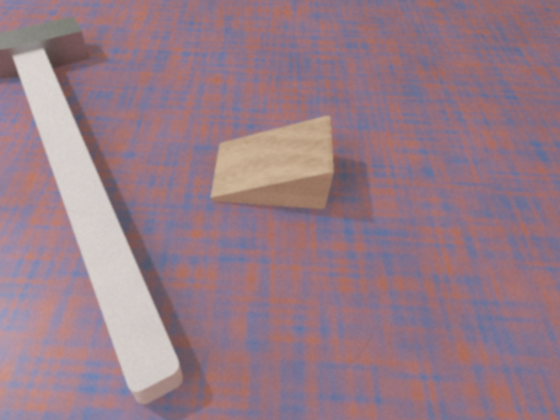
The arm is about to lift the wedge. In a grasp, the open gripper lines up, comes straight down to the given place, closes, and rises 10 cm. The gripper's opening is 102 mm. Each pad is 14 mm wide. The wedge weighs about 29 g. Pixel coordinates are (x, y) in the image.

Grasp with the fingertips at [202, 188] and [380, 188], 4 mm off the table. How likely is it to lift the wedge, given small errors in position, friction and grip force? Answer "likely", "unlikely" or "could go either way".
could go either way
